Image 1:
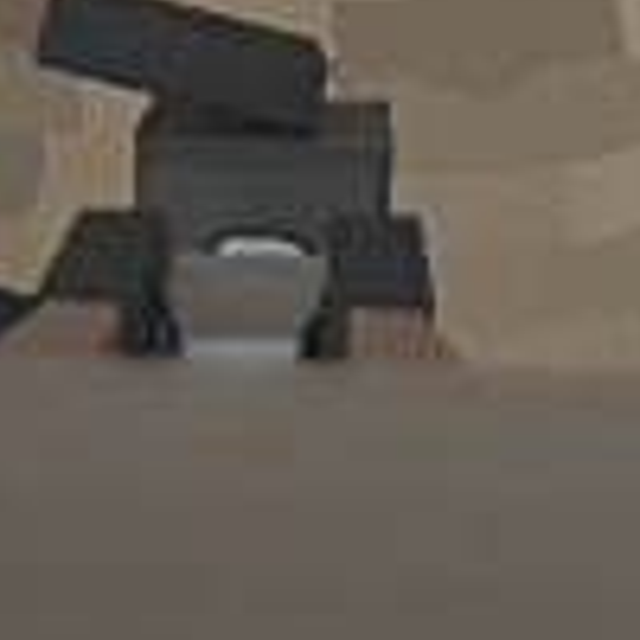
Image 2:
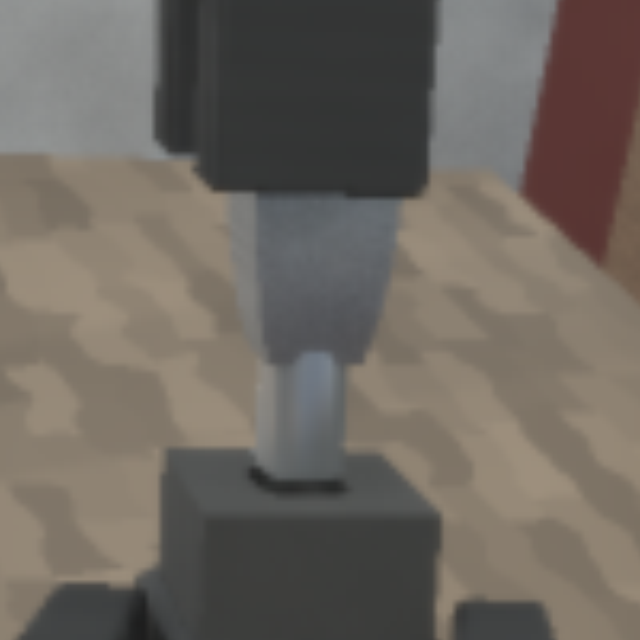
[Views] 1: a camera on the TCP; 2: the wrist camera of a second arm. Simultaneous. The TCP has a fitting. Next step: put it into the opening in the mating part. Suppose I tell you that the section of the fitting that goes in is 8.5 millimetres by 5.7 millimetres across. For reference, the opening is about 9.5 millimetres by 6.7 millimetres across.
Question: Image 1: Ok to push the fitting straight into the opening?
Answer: Yes. It's lined up and straight, so guide it straight in.
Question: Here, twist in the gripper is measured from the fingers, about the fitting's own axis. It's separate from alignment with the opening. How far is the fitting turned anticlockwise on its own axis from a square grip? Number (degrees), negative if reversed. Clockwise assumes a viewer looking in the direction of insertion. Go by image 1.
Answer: 0
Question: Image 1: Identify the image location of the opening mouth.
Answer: [257, 271]
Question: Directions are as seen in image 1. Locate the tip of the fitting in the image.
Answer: [258, 273]
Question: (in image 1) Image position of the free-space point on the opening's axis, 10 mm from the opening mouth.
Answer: [253, 298]
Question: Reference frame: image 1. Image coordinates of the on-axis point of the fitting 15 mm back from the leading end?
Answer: [250, 315]
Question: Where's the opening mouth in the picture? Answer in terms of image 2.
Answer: [297, 480]
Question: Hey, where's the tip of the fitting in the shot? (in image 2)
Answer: [297, 467]
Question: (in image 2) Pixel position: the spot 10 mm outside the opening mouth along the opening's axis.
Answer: [304, 343]
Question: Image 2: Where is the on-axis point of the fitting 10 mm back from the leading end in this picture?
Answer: [304, 330]
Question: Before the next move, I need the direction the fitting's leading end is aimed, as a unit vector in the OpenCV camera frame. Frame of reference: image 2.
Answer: [-0.07, 0.95, 0.30]
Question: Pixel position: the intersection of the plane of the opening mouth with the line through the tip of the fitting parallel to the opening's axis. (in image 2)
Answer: [297, 480]
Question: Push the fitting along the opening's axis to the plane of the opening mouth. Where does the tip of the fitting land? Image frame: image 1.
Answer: [258, 271]
